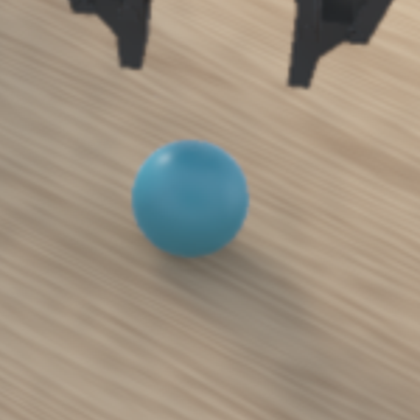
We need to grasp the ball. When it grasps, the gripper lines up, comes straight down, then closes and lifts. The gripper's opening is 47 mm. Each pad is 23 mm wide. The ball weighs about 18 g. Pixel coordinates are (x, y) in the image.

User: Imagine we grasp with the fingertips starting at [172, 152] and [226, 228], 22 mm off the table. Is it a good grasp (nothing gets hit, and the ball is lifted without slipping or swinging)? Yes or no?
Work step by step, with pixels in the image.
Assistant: Way in: clear.
The fingers overlap it by 16 mm from their tips.
Width at the pads: 37 mm
Once gripped, the pads press on it about 10° from head-on.
Weight: about 18 g
Center of mass: [190, 198], 3 mm horizontally from the middle of where it's gripped
The pads can hold that.
Answer: Yes
